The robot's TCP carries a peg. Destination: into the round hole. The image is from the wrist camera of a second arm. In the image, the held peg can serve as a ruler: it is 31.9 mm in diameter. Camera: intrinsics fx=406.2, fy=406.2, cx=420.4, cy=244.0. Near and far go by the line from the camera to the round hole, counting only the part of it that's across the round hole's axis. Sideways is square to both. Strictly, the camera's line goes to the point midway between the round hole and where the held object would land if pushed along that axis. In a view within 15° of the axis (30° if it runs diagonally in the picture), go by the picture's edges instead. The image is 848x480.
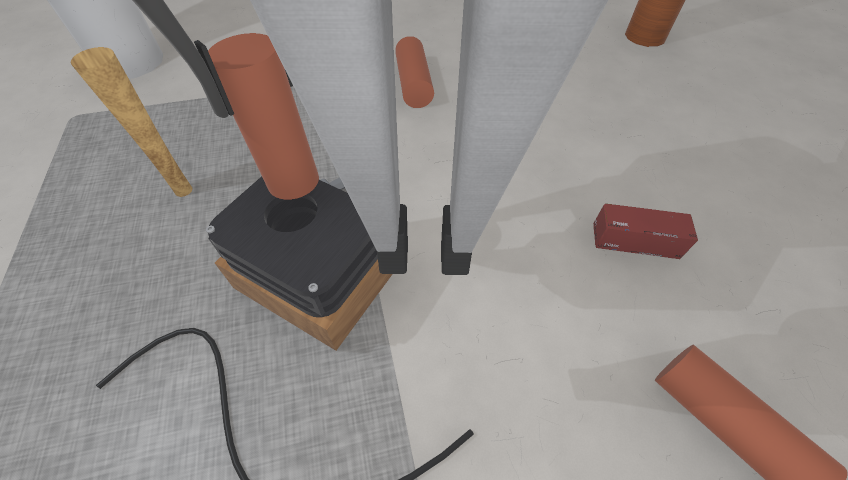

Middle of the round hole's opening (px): [290, 211]
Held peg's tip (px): [293, 180]
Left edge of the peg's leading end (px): [268, 189]
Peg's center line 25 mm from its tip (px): [280, 149]
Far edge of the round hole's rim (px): [284, 193]
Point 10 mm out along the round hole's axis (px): [286, 200]
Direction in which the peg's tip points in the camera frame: [0.03, 0.60, 0.80]
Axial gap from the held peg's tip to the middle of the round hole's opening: 11 mm
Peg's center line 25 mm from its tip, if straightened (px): [282, 150]
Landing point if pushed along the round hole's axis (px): [297, 192]

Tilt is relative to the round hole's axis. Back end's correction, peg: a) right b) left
a

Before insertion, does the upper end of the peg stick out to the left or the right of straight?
left

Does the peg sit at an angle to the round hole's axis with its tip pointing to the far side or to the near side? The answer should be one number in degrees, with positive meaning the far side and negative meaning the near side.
-2

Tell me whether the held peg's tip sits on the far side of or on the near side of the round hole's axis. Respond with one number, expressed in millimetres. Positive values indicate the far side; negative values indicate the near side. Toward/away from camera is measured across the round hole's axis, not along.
14

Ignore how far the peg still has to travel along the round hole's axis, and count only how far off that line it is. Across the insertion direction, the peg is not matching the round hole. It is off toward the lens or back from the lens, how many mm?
Back from the lens, 14 mm.

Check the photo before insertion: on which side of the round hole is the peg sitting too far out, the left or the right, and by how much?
The right, 8 mm

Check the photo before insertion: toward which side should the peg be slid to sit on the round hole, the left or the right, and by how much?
The left, 8 mm
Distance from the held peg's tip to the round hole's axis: 16 mm
